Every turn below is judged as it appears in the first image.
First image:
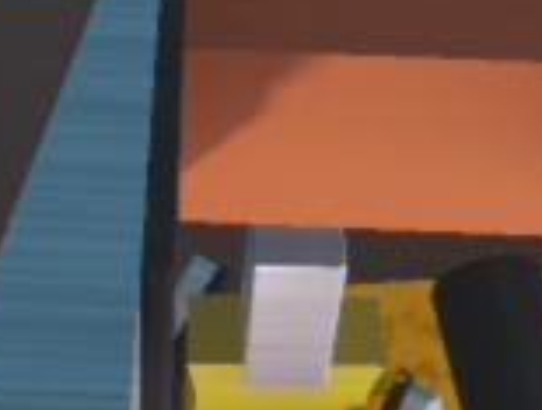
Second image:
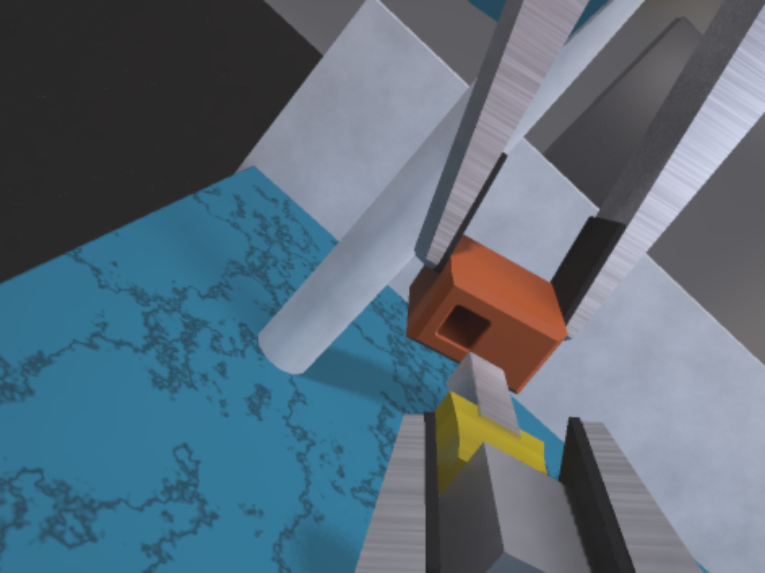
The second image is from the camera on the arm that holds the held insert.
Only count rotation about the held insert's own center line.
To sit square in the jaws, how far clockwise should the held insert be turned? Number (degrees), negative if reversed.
30.5
